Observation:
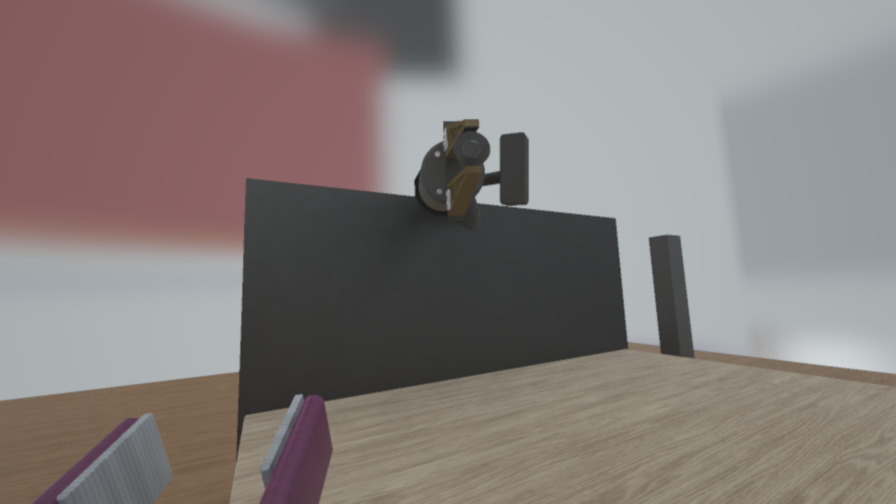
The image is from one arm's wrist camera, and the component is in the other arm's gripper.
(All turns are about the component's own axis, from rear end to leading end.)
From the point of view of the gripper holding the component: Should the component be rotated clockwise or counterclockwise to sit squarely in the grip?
clockwise
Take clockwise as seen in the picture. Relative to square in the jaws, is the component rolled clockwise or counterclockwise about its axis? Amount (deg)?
clockwise, 19°
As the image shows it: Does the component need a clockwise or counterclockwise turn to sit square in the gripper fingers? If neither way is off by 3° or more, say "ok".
counterclockwise
